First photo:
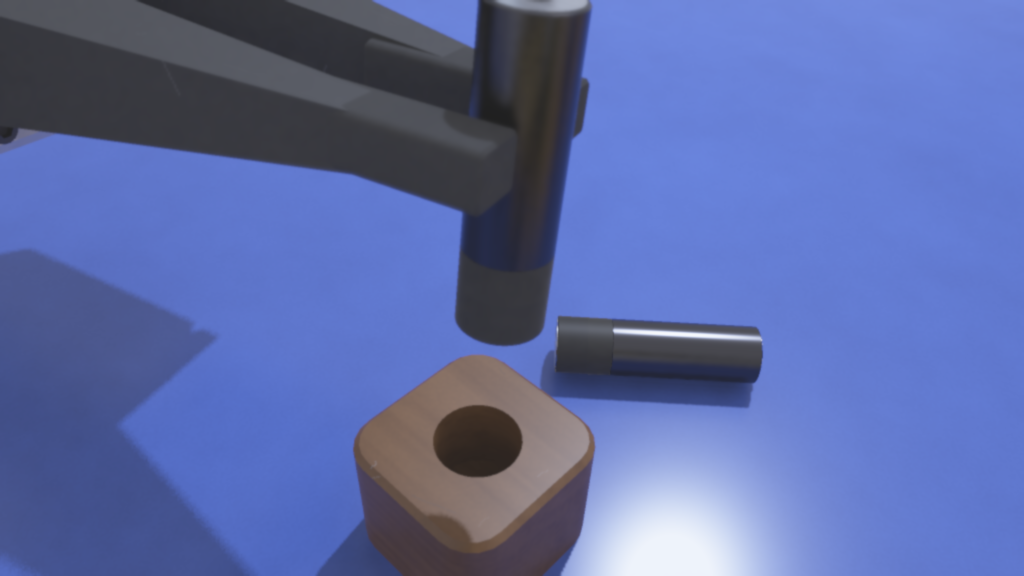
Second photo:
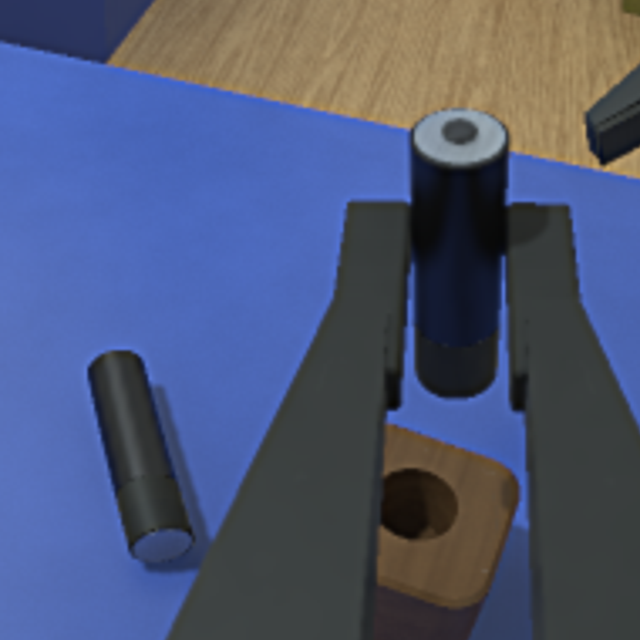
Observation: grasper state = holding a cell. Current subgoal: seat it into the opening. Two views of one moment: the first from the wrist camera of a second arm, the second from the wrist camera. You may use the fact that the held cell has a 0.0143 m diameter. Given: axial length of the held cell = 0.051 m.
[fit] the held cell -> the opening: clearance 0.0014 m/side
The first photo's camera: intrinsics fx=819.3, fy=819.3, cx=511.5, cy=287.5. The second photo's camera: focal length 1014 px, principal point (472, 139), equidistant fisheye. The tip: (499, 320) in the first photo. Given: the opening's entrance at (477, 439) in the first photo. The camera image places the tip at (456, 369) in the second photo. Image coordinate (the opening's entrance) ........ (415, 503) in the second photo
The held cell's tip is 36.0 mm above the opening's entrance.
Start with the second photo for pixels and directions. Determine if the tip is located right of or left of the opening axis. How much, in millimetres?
Right, 0.9 mm

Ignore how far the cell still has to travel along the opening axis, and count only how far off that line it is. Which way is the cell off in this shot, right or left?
It's off to the right.

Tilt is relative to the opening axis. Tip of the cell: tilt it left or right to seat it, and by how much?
Left by 9°

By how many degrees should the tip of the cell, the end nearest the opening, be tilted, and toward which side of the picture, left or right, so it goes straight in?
9° to the left

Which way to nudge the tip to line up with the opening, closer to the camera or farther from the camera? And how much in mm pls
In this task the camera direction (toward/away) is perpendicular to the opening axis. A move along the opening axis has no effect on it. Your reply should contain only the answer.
Closer, 5.2 mm

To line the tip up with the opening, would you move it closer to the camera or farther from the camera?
Closer

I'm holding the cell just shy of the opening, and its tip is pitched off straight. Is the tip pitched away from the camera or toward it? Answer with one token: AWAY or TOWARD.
AWAY

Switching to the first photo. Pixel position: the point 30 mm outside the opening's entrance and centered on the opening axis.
(478, 329)

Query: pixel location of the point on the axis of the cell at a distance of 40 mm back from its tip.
(527, 74)

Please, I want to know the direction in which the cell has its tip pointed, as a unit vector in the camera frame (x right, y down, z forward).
[-0.10, 0.83, 0.55]

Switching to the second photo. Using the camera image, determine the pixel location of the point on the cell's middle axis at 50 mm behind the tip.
(459, 135)

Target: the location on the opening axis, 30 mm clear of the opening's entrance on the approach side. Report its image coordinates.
(439, 411)

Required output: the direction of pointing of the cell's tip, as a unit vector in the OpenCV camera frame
[-0.02, 0.81, 0.59]

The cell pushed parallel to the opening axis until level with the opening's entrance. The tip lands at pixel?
(425, 484)

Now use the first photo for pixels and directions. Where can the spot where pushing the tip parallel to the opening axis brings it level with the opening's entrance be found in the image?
(496, 456)
